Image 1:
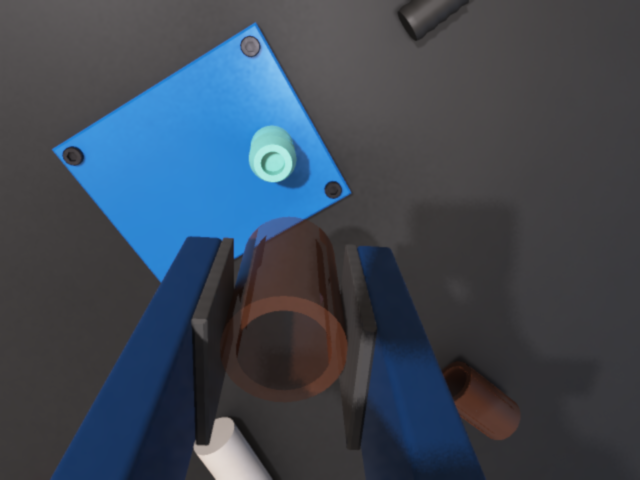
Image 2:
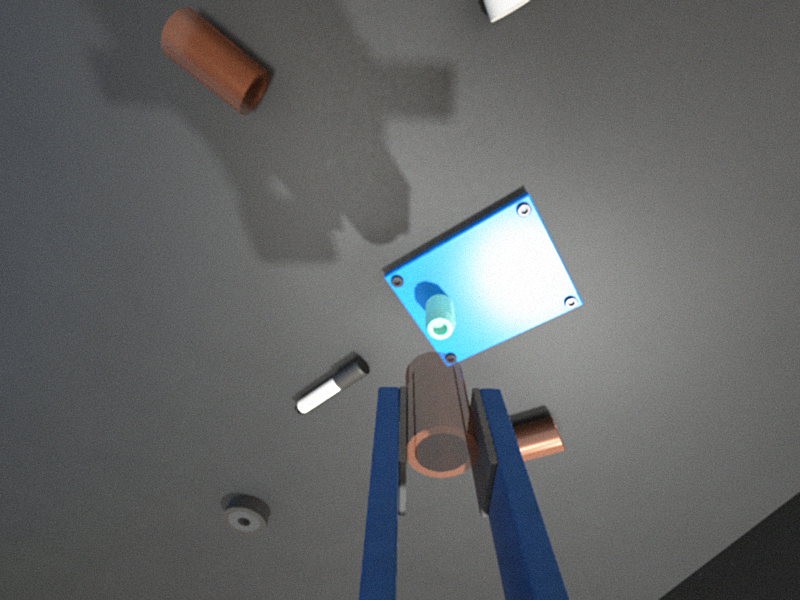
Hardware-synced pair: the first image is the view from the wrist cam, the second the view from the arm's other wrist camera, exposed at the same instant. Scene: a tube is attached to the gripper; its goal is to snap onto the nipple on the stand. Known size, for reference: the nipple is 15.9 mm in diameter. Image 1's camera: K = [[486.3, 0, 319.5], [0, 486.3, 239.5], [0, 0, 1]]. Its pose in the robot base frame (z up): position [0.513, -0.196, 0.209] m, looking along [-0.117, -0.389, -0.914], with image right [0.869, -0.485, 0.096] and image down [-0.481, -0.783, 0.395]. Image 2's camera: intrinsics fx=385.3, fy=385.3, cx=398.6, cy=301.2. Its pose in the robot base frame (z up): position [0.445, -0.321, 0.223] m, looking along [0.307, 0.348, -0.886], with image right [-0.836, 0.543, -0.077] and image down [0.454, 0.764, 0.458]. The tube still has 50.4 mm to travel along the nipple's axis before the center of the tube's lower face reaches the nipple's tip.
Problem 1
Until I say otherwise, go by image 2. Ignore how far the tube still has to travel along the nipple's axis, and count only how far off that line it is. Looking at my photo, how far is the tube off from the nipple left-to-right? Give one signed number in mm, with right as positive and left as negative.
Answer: -3 mm
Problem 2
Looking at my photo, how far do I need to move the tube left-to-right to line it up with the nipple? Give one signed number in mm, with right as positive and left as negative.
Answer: +3 mm
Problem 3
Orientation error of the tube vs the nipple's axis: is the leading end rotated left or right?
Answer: left
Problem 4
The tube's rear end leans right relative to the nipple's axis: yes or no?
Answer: yes
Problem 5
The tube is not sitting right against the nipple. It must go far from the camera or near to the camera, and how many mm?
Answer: Far from the camera, by 10 mm.
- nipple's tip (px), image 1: (272, 163)
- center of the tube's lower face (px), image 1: (289, 258)
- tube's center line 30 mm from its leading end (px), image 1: (285, 328)
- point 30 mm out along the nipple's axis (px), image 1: (273, 191)
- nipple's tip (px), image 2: (440, 329)
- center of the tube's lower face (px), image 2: (433, 374)
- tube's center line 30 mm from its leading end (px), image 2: (440, 435)
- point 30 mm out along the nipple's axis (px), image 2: (441, 364)
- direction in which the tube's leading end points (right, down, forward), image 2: [0.01, -0.46, 0.89]
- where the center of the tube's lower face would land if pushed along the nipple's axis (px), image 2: (433, 311)
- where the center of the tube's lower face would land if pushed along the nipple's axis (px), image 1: (283, 193)
